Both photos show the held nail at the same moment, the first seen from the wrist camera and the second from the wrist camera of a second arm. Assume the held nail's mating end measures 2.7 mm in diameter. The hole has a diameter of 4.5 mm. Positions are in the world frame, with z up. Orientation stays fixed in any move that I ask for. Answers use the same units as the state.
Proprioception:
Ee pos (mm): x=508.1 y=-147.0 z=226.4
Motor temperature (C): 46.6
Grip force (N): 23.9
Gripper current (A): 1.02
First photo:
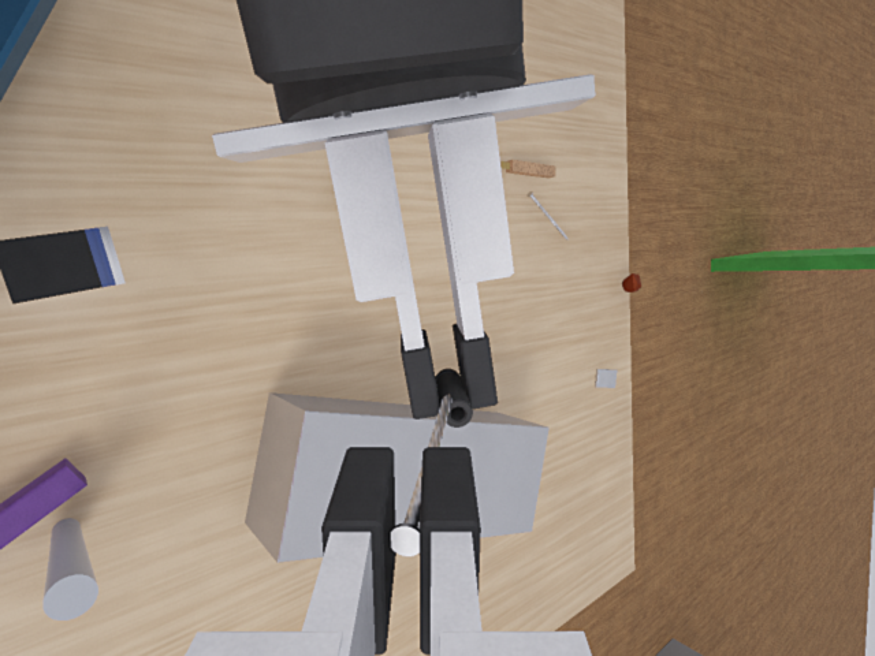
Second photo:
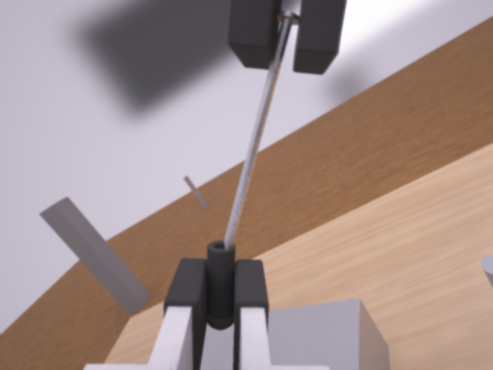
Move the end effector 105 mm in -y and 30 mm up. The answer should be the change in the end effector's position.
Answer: x=0.0 y=-105.0 z=30.0
